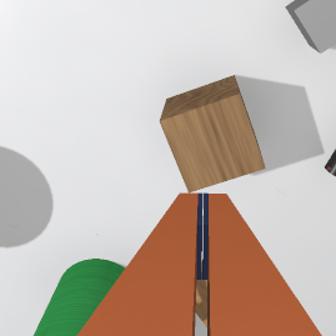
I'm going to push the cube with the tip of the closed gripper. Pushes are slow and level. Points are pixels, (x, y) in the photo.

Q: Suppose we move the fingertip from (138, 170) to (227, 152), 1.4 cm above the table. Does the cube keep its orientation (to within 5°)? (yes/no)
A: no
